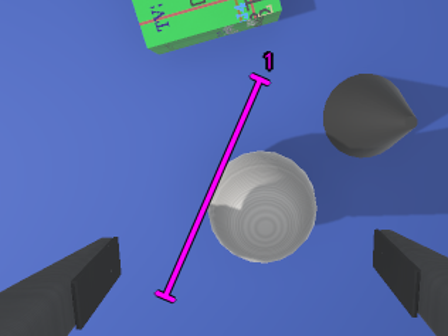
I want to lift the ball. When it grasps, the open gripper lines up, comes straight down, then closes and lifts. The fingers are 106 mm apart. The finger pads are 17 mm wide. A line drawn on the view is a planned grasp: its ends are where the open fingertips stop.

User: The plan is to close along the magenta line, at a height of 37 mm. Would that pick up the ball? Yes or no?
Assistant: No
